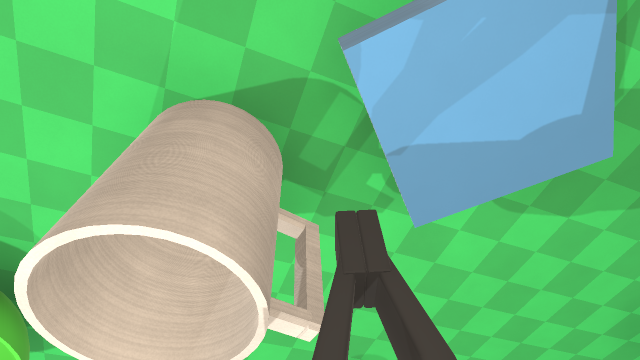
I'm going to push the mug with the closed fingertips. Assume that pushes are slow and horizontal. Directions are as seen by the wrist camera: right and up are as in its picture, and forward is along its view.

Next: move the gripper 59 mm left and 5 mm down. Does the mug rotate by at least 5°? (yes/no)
no
